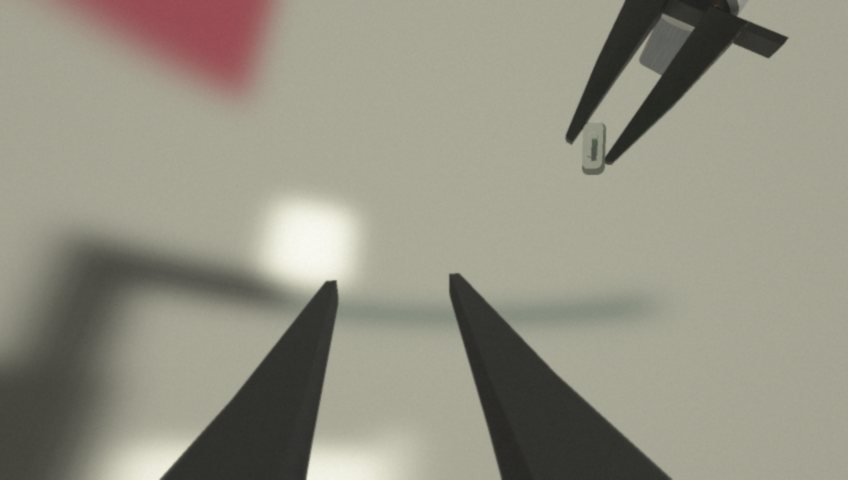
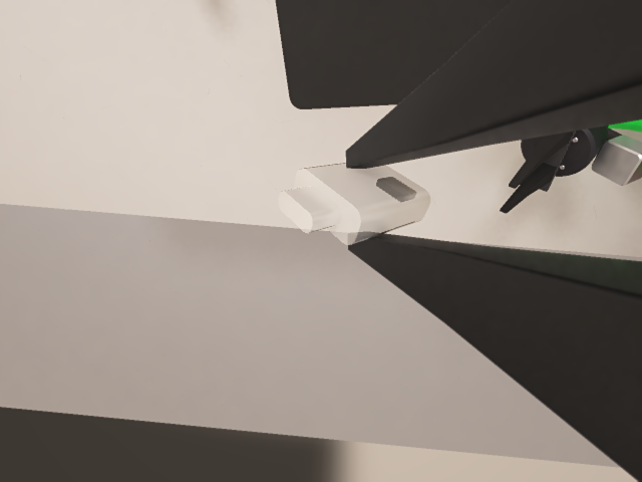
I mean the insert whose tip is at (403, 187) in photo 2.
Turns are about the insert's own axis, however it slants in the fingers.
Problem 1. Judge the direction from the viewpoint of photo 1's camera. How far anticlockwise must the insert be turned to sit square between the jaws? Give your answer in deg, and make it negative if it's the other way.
-32
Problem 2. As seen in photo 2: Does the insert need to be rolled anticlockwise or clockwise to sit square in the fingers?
anticlockwise
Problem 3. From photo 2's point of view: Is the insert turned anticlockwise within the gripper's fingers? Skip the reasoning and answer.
no
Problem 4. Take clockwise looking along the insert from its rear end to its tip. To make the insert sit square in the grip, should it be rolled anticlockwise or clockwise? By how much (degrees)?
32 degrees anticlockwise
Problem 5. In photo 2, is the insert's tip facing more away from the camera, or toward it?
away
